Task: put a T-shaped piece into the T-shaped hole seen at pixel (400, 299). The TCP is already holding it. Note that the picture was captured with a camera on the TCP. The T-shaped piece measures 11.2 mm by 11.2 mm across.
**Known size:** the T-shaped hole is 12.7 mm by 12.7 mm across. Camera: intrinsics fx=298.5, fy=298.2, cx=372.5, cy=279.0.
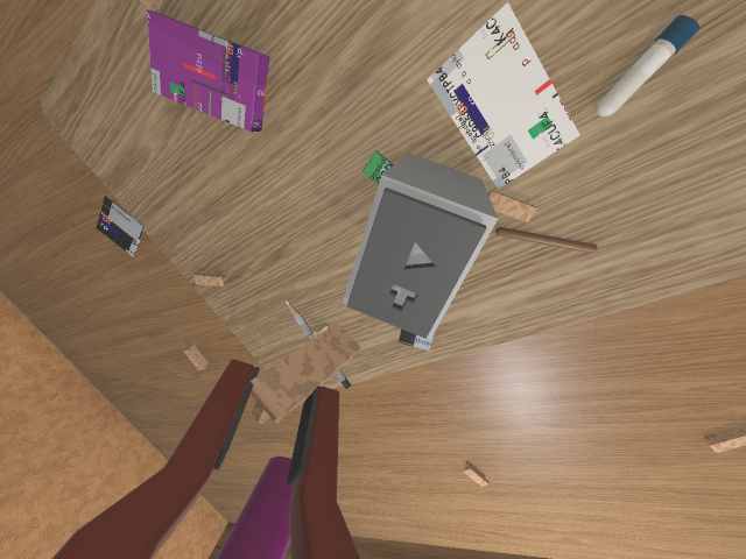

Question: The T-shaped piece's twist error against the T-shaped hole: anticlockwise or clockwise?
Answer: The twist error is clockwise.

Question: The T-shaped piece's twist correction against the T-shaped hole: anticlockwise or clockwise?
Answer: The twist correction is anticlockwise.

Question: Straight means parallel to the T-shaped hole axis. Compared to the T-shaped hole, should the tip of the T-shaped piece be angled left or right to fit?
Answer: Left.

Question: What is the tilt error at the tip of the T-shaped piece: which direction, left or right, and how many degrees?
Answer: Right, 20°

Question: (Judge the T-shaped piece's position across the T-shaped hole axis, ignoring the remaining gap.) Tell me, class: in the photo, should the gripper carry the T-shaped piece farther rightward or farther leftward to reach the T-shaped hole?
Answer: It should carry it farther rightward.

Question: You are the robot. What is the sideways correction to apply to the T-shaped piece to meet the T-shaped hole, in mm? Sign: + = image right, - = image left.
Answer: +15 mm

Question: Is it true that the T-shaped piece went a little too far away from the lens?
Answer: No

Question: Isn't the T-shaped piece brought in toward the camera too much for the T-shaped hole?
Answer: Yes
